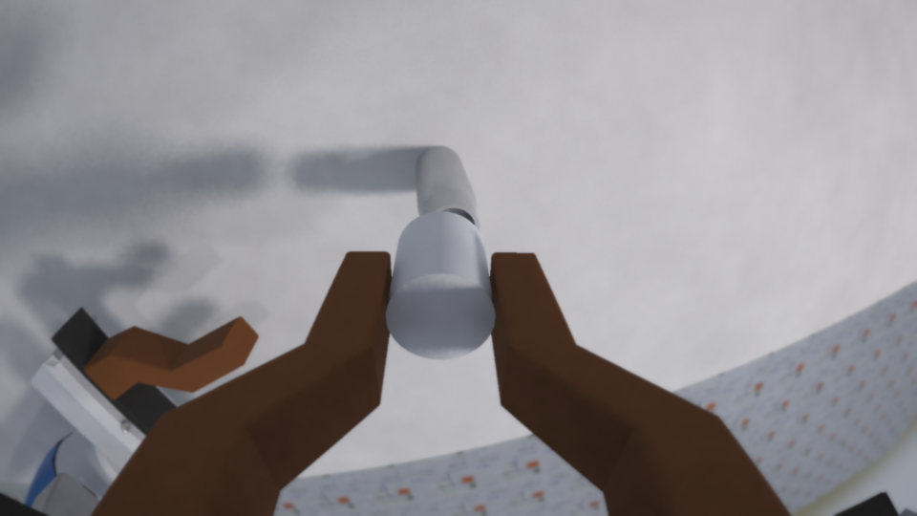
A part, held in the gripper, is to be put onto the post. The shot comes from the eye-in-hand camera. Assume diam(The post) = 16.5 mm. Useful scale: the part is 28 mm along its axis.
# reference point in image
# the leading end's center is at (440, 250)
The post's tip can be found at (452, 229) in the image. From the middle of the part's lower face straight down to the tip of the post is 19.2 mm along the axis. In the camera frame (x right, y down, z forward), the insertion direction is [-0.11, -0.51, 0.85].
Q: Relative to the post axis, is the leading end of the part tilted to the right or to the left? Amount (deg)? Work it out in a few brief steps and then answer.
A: Leading end at (440, 250)
20 mm back along its center line: (440, 297)
If it were straight, that would be at (448, 295)
The difference has a component of 7.8 px to the left
At about 4.69 px/mm, that's 7.8 / 4.69 = 1.7 mm
Its tail end leans asin(1.7 / 20) = 5° that way, so its leading end points to the right
So: Right, 5°
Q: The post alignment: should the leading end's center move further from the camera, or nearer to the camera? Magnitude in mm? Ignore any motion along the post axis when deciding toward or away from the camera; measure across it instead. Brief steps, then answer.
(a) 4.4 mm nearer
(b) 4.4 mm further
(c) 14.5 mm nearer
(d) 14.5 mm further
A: Leading end at (440, 250), post at (452, 229)
Gap along the axis ≈ 19.2 mm
Pushed straight on, it lands at (435, 218)
Its miss has a component of 13.5 px nearer to the camera
Scale that way ≈ 3.1 px/mm
Offset = 13.5 / 3.1 = 4.4 mm
So: b
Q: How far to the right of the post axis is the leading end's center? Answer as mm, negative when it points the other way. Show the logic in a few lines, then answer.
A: Leading end at (440, 250), post at (452, 229)
Gap along the axis ≈ 19.2 mm
Pushed straight on, it lands at (435, 218)
Its miss has a component of 14.5 px to the left
Scale that way ≈ 3.44 px/mm
Offset = 14.5 / 3.44 = 4.2 mm
So: -4.2
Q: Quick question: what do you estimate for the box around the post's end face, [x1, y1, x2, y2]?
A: [424, 203, 480, 253]
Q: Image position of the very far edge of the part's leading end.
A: (448, 285)
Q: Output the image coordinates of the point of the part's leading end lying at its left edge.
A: (398, 257)
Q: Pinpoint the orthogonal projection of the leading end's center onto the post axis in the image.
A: (460, 261)
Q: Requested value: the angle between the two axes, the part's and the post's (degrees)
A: 5°
